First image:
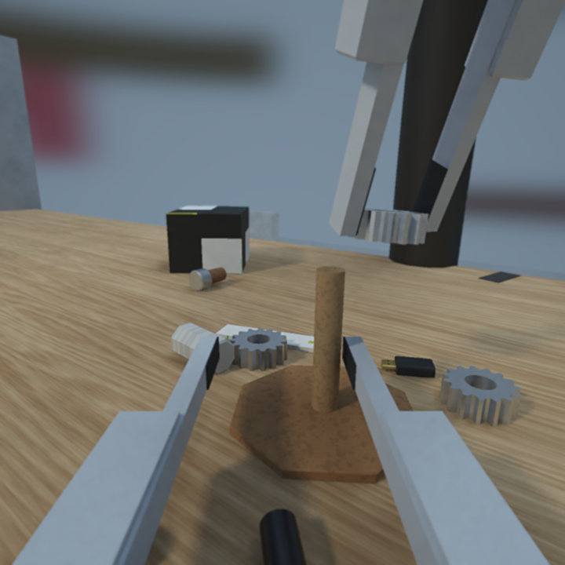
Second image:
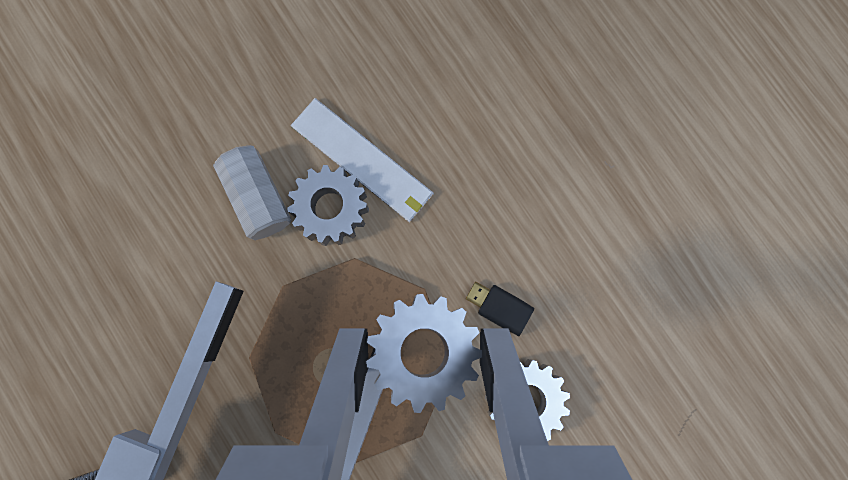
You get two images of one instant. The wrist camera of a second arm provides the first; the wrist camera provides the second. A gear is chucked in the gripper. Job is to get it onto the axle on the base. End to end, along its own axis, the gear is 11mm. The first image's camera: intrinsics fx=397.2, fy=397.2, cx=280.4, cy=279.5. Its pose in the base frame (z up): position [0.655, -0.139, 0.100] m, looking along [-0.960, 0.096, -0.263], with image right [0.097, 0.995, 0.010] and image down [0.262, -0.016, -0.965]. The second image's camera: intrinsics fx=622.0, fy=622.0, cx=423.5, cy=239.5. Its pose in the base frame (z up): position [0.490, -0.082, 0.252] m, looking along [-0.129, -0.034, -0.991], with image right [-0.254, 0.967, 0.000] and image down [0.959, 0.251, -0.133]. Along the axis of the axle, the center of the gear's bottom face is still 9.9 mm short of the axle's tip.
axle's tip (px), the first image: (330, 269)
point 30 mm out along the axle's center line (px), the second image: (313, 375)
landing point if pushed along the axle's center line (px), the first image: (382, 262)
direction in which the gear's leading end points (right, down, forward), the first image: [-0.07, 0.97, 0.23]
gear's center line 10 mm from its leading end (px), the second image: (424, 352)
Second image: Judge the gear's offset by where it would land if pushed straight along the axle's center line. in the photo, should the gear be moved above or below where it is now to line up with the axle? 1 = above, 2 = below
2
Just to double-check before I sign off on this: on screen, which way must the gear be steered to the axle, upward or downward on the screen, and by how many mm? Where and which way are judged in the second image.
Downward, 5.1 mm
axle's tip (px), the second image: (331, 367)
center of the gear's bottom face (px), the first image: (384, 238)
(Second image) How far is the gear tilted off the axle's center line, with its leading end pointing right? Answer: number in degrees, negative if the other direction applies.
-4
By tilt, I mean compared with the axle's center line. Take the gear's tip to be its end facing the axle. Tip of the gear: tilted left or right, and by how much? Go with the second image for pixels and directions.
Left by 4°
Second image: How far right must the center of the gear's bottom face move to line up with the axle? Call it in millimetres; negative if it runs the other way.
-27.0
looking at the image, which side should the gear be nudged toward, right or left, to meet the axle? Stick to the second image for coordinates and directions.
left
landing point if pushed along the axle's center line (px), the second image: (422, 349)
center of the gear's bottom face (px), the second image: (422, 351)
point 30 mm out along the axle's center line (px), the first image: (334, 189)
